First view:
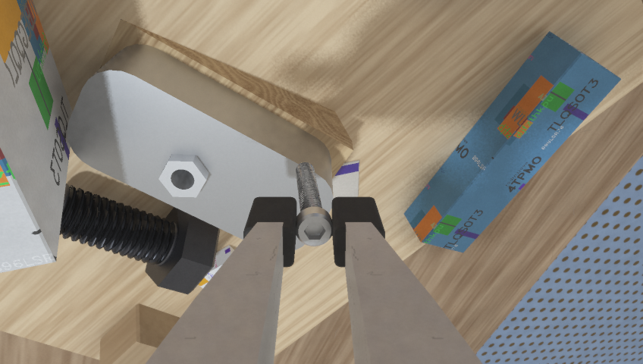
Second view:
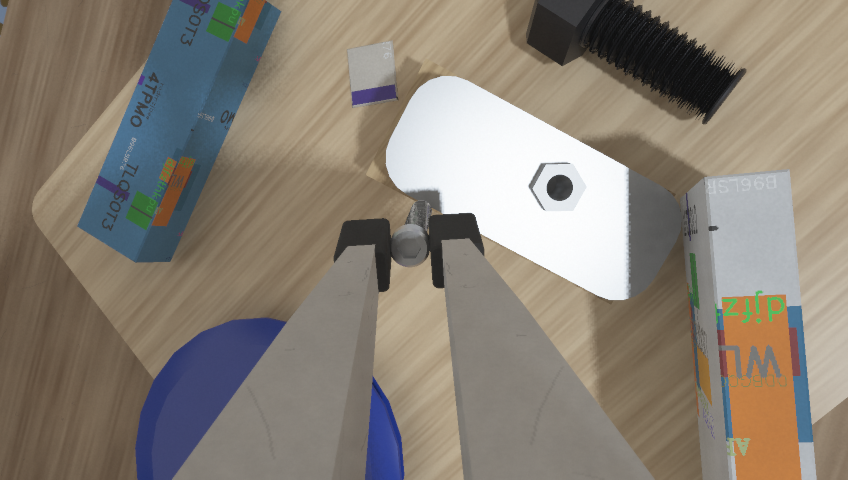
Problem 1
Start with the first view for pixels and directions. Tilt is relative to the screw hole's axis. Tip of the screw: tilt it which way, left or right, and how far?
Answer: 3° to the right
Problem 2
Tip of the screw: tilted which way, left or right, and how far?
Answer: 3° to the left
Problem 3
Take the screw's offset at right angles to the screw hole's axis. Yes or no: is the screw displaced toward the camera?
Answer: Yes
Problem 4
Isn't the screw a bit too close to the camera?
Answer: Yes
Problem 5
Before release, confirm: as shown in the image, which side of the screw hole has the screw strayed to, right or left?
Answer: Right
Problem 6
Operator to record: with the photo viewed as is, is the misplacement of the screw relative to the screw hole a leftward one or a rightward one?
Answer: Rightward
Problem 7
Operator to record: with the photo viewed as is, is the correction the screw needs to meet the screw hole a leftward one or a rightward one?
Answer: Leftward
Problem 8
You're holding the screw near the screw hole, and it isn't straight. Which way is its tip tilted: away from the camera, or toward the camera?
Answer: away
